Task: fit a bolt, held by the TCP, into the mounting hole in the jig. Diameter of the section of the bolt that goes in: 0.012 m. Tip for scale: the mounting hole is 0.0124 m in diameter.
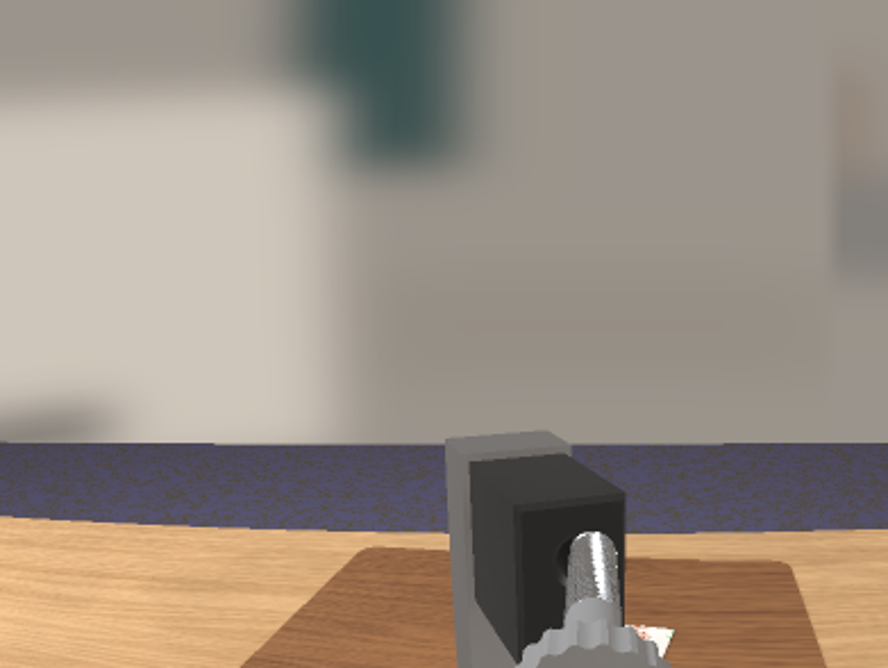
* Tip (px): (592, 552)
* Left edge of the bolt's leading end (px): (570, 552)
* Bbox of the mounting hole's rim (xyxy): [559, 538, 602, 581]
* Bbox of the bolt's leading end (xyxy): [570, 531, 615, 573]
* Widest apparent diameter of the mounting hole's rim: 46 px
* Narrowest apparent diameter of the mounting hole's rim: 40 px
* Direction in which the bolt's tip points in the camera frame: [0.00, -0.21, 0.98]
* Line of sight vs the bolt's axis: 21°
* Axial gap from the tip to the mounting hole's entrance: 10.7 mm
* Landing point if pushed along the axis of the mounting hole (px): (577, 539)
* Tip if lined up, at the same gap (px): (595, 574)
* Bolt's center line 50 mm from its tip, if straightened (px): (685, 631)
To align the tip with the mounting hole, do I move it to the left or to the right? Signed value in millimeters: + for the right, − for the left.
0.8
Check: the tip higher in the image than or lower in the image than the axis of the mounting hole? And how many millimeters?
Higher, 6.0 mm
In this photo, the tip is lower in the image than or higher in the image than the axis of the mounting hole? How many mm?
Higher, 6.0 mm
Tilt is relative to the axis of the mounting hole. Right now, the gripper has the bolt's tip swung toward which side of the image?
Right
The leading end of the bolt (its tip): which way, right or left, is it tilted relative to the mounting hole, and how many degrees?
Right, 22°
